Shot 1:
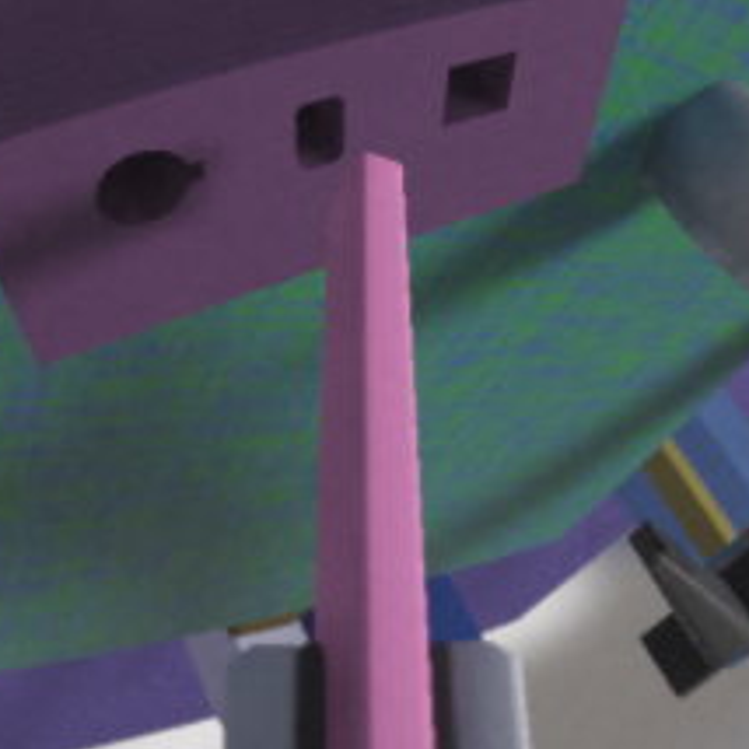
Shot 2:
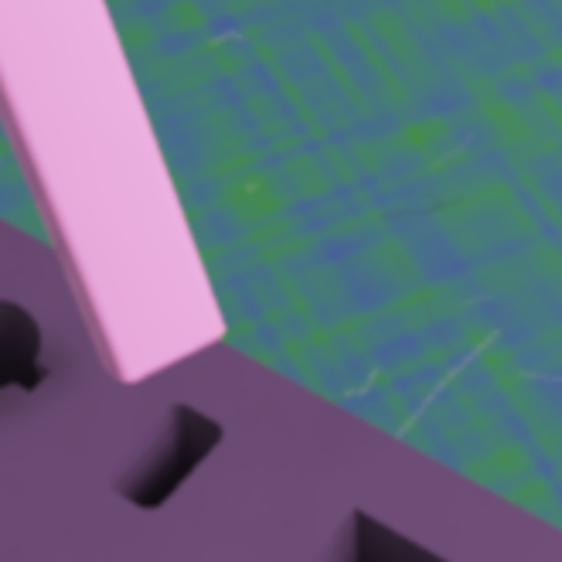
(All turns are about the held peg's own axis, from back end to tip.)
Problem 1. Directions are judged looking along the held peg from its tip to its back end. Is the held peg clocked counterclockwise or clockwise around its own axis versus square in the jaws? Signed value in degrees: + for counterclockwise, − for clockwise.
23
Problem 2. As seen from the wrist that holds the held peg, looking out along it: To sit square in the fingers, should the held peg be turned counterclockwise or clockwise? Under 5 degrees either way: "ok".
Counterclockwise
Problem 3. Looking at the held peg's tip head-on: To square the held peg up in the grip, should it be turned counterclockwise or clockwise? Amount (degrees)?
23 degrees clockwise
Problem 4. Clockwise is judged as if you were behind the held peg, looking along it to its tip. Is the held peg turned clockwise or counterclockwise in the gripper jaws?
Clockwise
